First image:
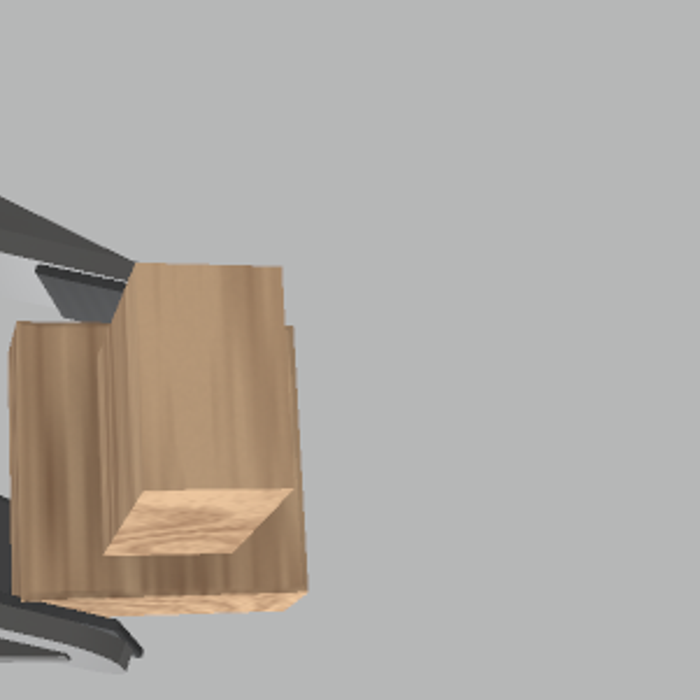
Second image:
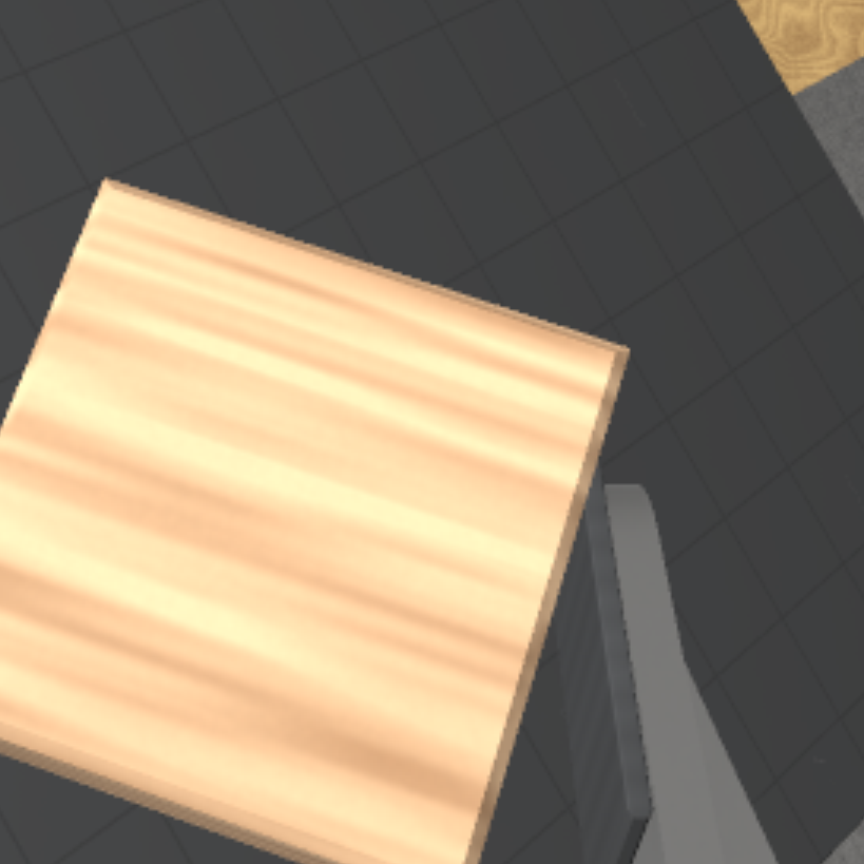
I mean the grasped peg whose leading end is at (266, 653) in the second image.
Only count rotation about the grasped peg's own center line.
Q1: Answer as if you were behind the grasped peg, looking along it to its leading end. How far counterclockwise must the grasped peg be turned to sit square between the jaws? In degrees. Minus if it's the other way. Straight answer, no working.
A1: 19

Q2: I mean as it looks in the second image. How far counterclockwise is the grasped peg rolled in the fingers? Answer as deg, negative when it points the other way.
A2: -19
